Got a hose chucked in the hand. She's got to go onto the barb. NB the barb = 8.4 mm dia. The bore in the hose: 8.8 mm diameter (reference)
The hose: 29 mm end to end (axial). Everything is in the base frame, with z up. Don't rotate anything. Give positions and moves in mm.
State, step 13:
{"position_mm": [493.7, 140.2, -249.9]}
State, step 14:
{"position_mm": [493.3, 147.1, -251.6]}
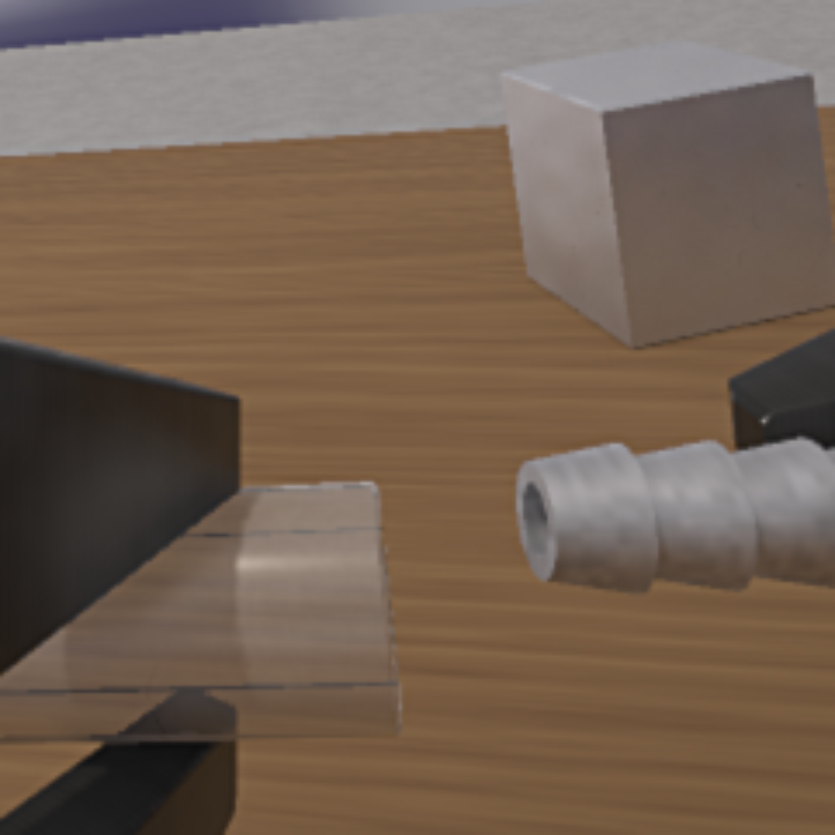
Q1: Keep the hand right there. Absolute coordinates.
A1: [493.3, 147.1, -251.6]
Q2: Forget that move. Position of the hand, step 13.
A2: [493.7, 140.2, -249.9]
